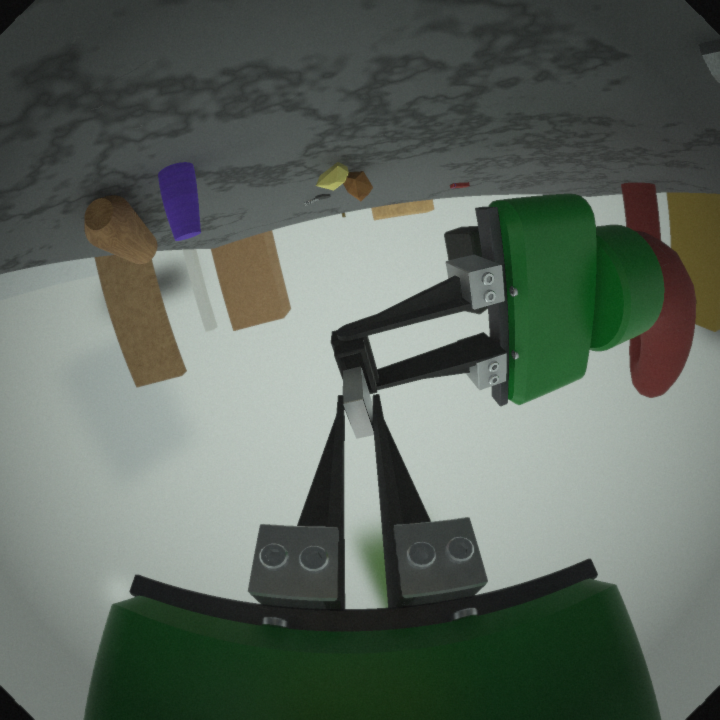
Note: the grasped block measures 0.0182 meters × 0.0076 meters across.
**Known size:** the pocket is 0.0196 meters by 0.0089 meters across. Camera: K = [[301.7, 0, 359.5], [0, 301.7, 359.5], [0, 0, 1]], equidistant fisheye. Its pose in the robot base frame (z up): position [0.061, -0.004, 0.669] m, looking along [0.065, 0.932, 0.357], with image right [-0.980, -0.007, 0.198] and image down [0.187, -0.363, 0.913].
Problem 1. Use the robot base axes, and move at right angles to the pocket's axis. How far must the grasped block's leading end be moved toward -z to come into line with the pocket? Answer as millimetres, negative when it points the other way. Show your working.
Move to the right ≈ -0.4 mm, along [-0.99, 0.02, 0.16]
Move further from the camera ≈ -2.6 mm, along [0.16, 0.15, 0.98]
z: -0.4 × 0.16 + -2.6 × 0.98 = -2.6 mm
Answer: 2.6

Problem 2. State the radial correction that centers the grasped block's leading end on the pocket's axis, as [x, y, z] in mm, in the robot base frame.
[-0.1, -0.4, -2.6]

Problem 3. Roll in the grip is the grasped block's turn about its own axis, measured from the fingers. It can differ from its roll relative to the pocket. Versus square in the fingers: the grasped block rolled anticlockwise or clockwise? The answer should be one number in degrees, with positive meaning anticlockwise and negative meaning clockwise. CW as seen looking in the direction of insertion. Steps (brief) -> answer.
Across its leading end, its midline runs from (349, 387) to (366, 383)
Square in the fingers, that would run from (348, 386) to (366, 385)
So it's rolled about 15° anticlockwise
Answer: 15

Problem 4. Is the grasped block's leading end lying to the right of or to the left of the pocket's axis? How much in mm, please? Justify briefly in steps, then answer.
Leading end at (357, 385), pocket at (356, 375)
Gap along the axis ≈ 4.4 mm
Pushed straight in, it lands at (357, 380)
Its miss has a component of 0.8 px to the right
Scale that way ≈ 2.31 px/mm
Offset = 0.8 / 2.31 = 0.3 mm
Answer: Right, 0.3 mm

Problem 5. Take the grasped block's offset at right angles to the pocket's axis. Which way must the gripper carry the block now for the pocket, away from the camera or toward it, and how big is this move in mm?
Toward the camera, 2.6 mm.

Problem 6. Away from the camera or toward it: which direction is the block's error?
Away from the camera.

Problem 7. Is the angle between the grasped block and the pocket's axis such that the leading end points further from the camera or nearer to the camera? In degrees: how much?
0°

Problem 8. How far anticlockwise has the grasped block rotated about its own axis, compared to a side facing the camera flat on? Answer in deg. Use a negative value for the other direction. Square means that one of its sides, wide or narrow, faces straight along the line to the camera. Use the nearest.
13
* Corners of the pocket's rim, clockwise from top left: (340, 358), (360, 353), (371, 390), (352, 395)
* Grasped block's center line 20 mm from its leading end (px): (359, 416)
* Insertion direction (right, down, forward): [-0.04, -0.49, 0.87]
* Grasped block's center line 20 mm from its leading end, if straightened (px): (359, 416)
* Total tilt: 0°
